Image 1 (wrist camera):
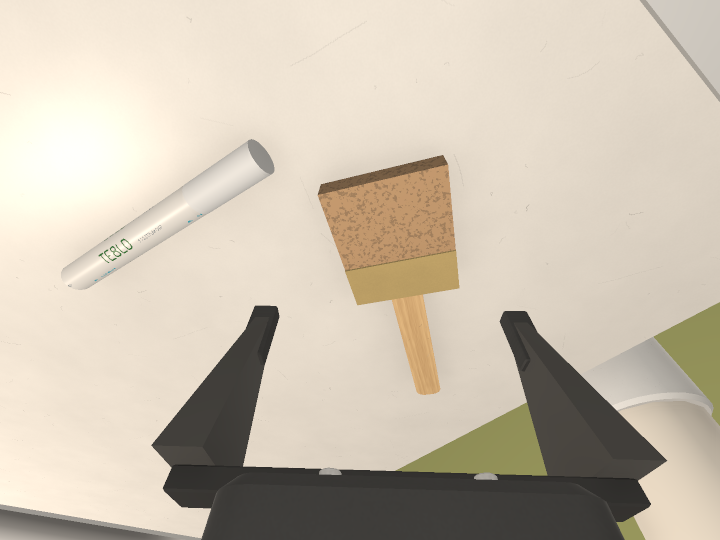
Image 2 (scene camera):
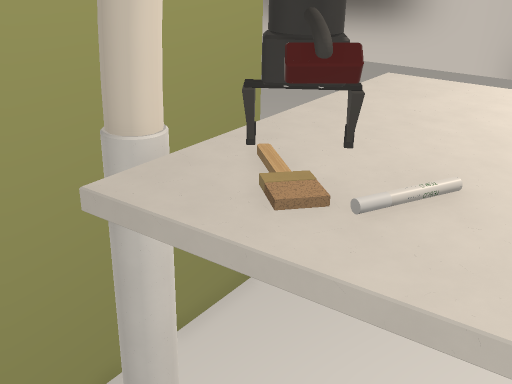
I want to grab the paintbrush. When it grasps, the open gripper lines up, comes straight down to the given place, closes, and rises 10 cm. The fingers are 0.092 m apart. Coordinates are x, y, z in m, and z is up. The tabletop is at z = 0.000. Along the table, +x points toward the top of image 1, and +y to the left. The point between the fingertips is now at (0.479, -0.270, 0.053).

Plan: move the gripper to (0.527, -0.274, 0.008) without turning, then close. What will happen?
A finger catches its edge, and pushes it aside.
